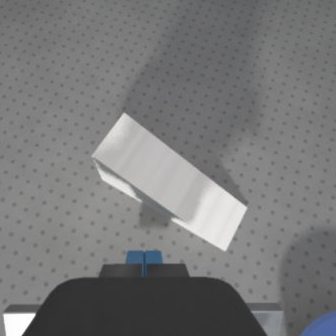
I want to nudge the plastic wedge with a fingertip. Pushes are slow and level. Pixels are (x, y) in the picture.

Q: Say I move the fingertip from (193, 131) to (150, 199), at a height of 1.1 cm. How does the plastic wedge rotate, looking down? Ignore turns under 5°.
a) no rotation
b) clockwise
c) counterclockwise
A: b
